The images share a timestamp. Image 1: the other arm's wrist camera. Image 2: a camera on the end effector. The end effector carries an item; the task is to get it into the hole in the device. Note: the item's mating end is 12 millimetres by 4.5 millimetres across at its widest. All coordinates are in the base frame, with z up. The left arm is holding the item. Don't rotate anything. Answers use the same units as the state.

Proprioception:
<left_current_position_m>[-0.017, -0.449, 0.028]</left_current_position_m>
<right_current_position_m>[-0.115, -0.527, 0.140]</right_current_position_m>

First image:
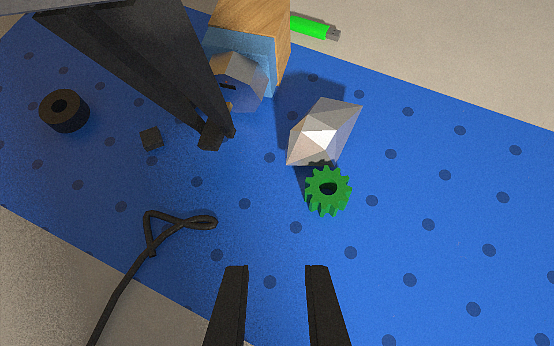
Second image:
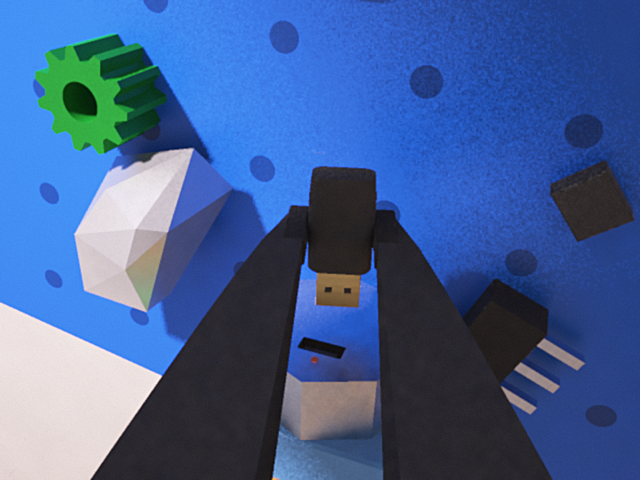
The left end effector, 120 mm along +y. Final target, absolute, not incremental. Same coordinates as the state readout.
[-0.017, -0.329, 0.028]
